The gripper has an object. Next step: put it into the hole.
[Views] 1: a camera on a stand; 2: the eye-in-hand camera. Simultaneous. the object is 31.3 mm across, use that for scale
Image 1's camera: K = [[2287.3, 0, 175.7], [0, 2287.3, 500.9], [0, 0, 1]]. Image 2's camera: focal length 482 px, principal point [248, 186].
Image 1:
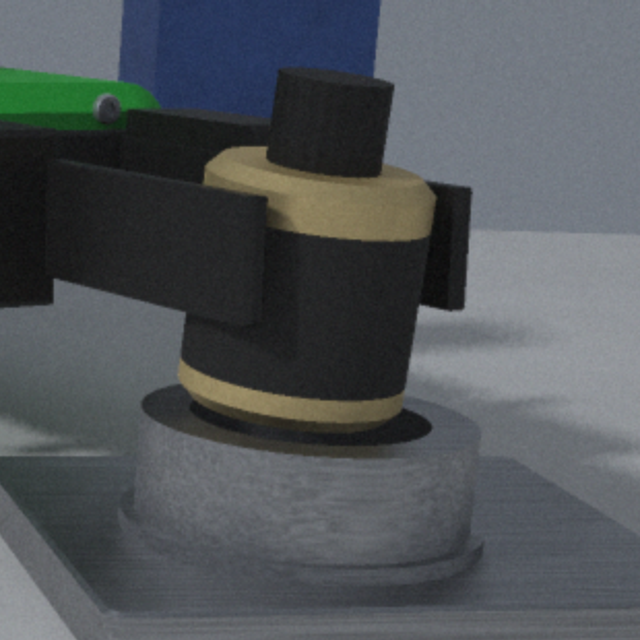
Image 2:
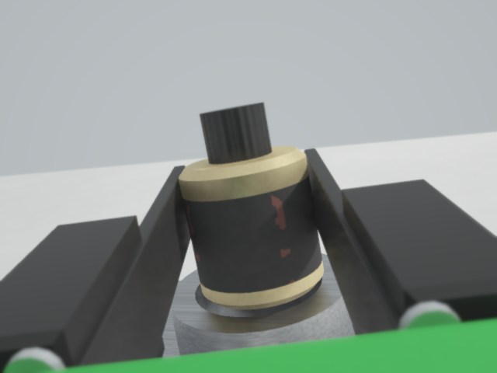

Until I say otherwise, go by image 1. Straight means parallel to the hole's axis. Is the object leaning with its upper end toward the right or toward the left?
Its upper end is leaning toward the right.
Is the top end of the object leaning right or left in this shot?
Right.
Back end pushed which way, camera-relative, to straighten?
Away from the camera.
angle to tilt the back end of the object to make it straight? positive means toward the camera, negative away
-1.7°
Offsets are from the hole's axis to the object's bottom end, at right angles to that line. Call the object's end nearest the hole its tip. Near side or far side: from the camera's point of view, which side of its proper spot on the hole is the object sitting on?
Far side
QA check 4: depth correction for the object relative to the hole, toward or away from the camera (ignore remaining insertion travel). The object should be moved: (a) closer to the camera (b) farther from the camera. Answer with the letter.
a
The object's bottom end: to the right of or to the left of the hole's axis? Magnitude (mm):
3.3 mm left
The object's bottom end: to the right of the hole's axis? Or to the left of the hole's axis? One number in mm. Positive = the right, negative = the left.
-3.3
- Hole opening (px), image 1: [310, 416]
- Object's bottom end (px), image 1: [287, 404]
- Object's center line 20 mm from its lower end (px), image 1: [308, 263]
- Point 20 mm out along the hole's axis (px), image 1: [323, 272]
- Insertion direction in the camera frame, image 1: [-0.07, 0.96, 0.26]
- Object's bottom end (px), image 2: [263, 284]
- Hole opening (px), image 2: [258, 283]
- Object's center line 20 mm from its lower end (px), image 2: [250, 209]
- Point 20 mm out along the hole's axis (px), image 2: [246, 211]
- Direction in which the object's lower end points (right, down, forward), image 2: [0.18, 0.97, 0.18]
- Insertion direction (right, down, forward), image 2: [0.15, 0.96, 0.24]
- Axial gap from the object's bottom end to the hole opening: 1.0 mm
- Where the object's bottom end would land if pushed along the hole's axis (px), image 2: [264, 288]
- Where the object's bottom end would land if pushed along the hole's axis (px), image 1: [287, 411]
